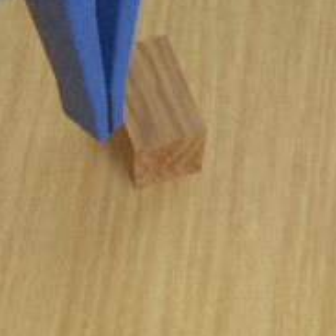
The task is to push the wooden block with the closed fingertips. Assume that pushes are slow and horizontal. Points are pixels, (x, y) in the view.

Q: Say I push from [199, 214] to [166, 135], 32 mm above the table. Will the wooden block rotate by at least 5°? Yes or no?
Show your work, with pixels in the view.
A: In the view, it goes mostly up.
The center of mass is at [150, 113]. Projected to the push's height, it's at [150, 96].
The push's line passes through the center of mass.
Pushing up, through the center of mass, slides it with almost no turn.
Answer: No
